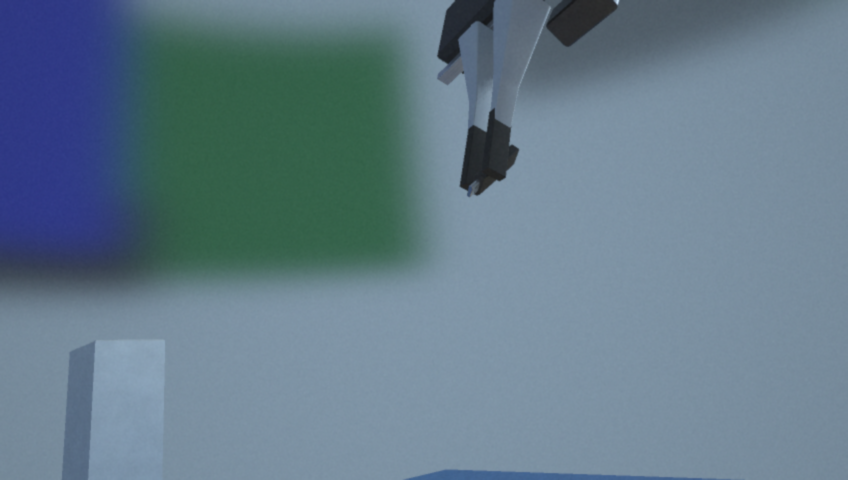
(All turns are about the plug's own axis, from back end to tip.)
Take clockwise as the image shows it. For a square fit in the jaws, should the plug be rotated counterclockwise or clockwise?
Clockwise
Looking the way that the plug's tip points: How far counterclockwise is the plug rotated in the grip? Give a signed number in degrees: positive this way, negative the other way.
-28
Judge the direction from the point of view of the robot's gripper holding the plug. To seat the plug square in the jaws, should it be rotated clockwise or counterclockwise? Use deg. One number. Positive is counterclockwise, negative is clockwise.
28
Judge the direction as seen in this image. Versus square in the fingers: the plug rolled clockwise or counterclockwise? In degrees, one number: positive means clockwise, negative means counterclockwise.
-28
